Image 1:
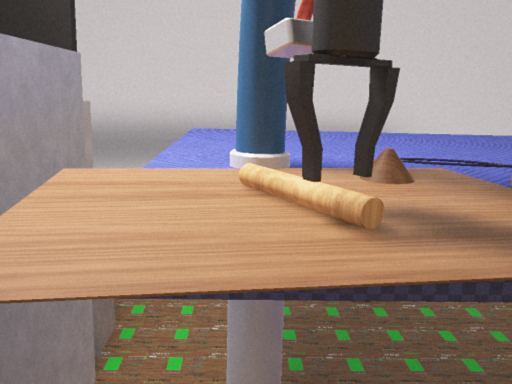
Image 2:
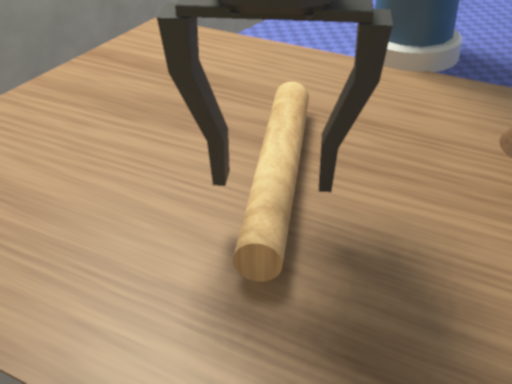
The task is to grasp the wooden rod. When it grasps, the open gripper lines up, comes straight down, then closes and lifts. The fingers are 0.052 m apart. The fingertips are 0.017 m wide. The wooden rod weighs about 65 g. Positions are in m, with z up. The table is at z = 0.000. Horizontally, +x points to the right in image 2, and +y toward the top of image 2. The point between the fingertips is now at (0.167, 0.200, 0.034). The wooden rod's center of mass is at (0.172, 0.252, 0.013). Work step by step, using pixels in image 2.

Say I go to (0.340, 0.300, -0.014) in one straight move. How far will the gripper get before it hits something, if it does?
Path of the gripper's tip: (272, 180) to (503, 159)
Height above the table: 0.034 m to -0.014 m
After 0.034 m, a finger hits the wooden rod at (274, 166).
Answer: About 0.034 m
